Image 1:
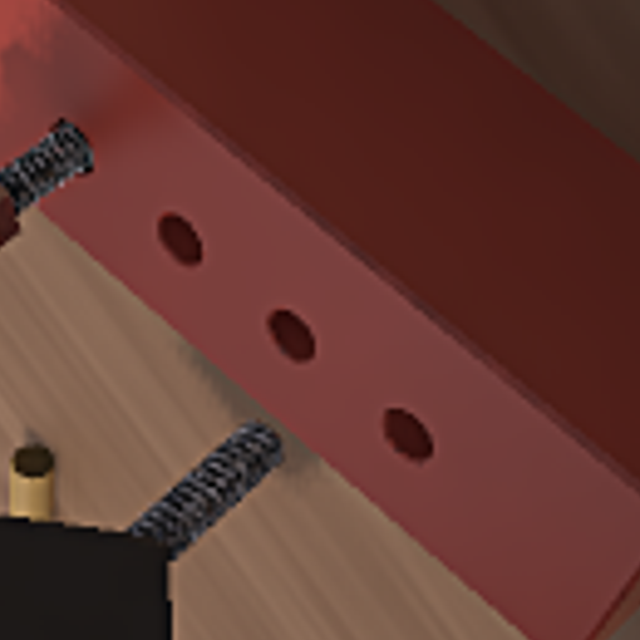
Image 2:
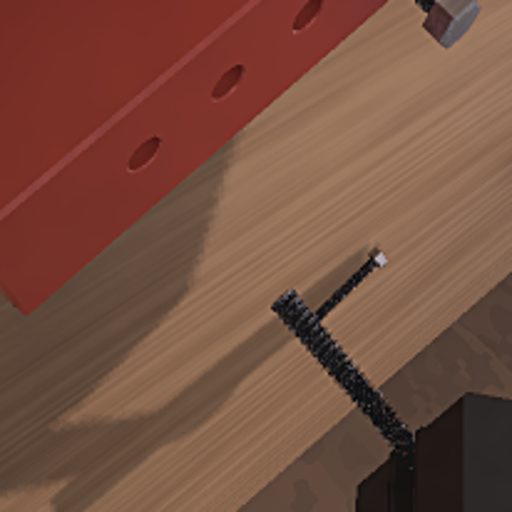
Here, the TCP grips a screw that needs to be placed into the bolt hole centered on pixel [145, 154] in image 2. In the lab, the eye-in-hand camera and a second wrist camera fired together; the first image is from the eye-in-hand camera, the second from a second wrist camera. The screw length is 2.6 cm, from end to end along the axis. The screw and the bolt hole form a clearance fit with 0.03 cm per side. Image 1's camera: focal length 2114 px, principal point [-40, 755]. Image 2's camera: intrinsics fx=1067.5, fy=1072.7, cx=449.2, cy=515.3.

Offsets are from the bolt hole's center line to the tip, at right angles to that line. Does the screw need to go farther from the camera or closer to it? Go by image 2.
Closer to the camera, by 10.7 mm.
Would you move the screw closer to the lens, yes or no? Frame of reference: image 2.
Yes
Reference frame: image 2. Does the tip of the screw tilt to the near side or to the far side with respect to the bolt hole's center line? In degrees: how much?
near side, 3°
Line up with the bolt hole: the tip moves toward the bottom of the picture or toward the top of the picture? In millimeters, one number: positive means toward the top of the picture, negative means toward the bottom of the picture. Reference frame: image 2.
0.4
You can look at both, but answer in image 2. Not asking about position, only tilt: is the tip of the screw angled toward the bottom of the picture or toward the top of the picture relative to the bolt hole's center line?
up
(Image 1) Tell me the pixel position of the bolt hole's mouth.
[407, 436]
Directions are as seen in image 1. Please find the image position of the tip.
[264, 442]
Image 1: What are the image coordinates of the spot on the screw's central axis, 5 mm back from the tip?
[205, 494]
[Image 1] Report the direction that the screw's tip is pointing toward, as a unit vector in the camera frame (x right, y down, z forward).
[0.67, -0.61, 0.43]
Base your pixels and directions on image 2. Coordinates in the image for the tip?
[281, 298]
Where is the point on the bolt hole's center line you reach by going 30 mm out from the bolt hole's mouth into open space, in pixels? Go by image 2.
[402, 413]
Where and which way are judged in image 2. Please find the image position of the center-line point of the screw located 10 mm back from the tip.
[352, 381]
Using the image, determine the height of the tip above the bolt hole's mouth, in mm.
13.8 mm
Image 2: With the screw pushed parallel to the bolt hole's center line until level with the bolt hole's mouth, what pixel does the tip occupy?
[176, 192]
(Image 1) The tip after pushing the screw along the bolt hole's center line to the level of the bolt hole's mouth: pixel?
[431, 305]
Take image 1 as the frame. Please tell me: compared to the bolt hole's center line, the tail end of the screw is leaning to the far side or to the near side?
near side
